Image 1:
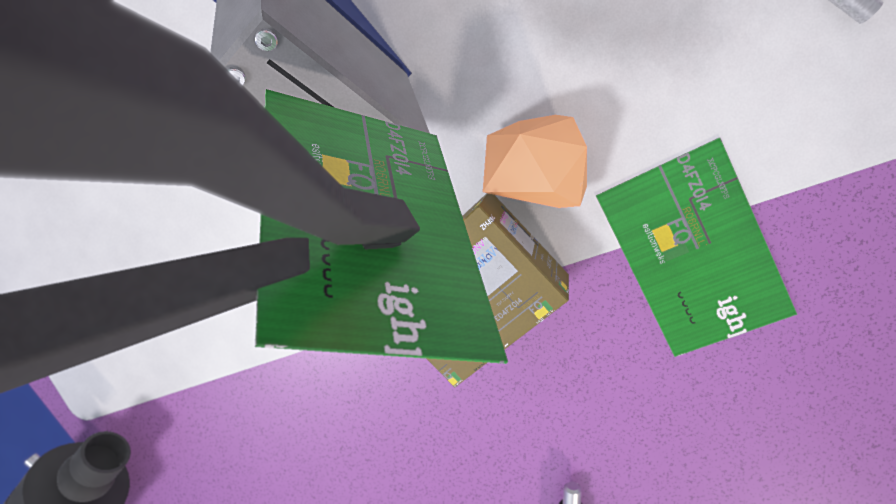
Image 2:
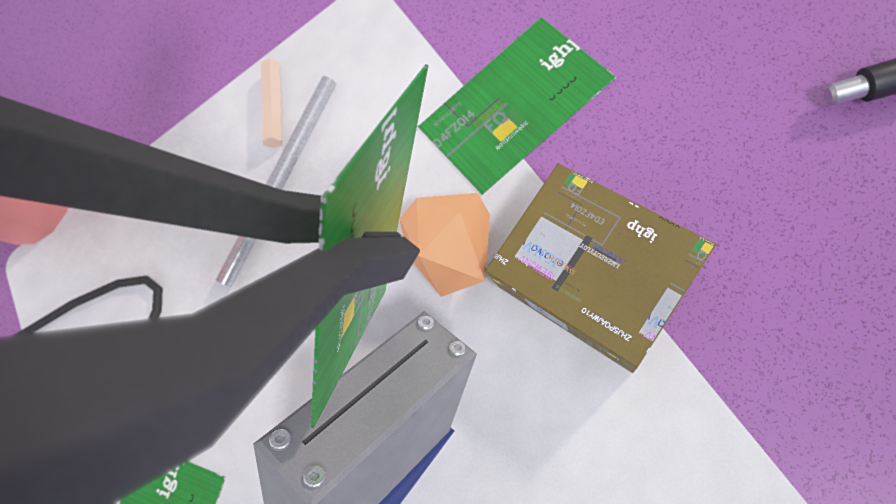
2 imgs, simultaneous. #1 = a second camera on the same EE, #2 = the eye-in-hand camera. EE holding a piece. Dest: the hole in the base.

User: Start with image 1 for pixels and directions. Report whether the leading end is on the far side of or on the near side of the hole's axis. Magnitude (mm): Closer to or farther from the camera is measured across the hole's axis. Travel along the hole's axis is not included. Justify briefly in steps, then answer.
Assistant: Image 1: leading end at (357, 114), hole at (339, 113)
Image 2: leading end at (352, 352), hole at (371, 387)
Let g be the gap along the axis, d the offset away from image 1's camera, and s the offset to the right in image 1
s ≈ 5.4 mm
In image 1 it looks 1.0 mm out along the axis: 0.52 g + 0.85 d - 0.02 s = 1.0
In image 2 it looks -7.3 mm across the axis (right is positive): 0.98 d - 0.21 s = -7.3
Solving: g = 12.4 mm, d = -6.3 mm
Answer: 6.3 mm to the near side
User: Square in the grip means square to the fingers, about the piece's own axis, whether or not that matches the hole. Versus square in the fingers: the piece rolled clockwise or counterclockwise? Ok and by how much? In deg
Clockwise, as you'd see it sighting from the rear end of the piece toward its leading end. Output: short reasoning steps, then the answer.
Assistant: Across its leading end, its midline runs from (270, 91) to (432, 134)
Square in the fingers, that would run from (286, 61) to (414, 158)
So it's rolled about 24° counterclockwise
Answer: 24° counterclockwise
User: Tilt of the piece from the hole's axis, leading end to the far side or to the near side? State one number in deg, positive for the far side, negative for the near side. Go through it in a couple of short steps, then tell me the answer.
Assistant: If it were straight, the piece would be seen about 32° from end-on
It's seen about 33° from end-on
Its rear end leans 33 - 32 = 1° to the far side, so its leading end points to the near side
Answer: -1
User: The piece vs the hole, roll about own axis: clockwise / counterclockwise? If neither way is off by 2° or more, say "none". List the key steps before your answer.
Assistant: Across its leading end, its midline runs from (270, 91) to (432, 134)
Matched to the hole, that would run from (286, 61) to (414, 158)
So it's rolled about 24° counterclockwise
Answer: Counterclockwise
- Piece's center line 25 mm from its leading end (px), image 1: (365, 165)
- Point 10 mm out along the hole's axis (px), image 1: (342, 130)
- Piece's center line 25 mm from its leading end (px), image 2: (358, 303)
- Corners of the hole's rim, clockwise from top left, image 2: (303, 440), (424, 340), (427, 343), (306, 444)
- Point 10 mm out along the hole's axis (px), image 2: (373, 370)
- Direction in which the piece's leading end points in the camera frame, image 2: [-0.20, 0.68, 0.71]
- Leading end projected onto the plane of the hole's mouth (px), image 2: (350, 374)
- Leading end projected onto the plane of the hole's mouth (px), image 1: (352, 93)
